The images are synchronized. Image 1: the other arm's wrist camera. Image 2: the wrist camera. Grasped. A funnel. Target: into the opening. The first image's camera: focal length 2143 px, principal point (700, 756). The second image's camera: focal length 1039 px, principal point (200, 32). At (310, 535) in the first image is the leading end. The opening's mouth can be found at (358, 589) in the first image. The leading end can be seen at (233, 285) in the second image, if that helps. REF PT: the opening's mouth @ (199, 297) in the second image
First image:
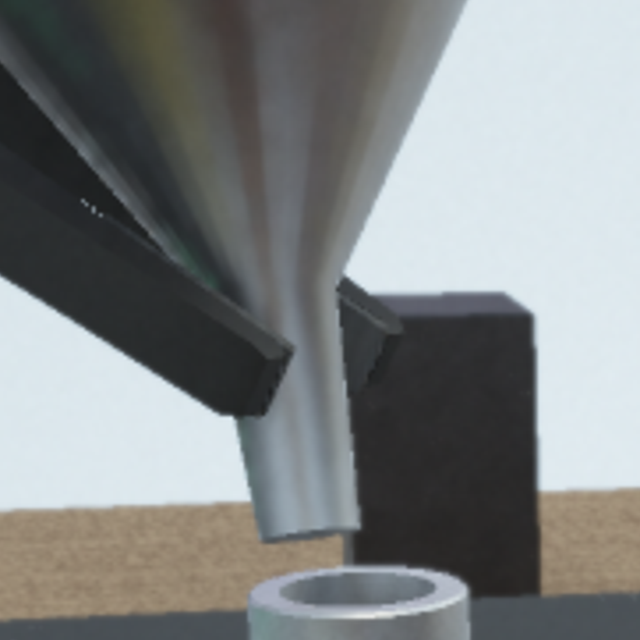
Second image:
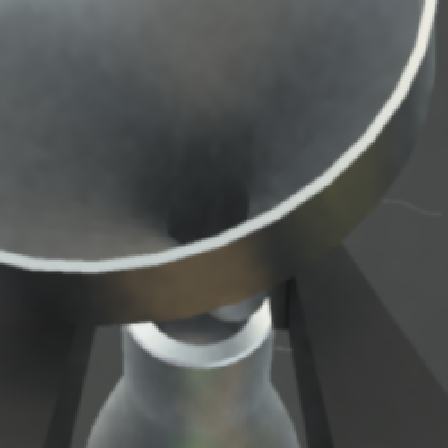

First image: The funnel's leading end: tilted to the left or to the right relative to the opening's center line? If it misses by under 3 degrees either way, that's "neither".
right
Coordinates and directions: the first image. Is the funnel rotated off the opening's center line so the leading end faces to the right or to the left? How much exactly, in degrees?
right, 6 degrees
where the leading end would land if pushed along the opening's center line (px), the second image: (231, 312)
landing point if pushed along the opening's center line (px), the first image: (313, 596)
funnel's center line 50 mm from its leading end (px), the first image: (230, 13)
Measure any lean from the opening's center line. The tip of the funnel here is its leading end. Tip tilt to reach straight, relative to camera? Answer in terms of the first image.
16° away from the camera.
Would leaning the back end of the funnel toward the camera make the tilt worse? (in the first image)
No
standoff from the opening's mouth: 6 mm
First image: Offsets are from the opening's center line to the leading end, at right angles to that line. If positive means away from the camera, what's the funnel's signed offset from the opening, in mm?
-3 mm
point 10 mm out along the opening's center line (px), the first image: (353, 487)
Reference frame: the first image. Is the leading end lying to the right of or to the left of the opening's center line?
left
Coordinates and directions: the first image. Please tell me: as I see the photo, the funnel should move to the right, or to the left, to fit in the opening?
To the right
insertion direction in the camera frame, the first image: [0.00, 0.96, 0.30]
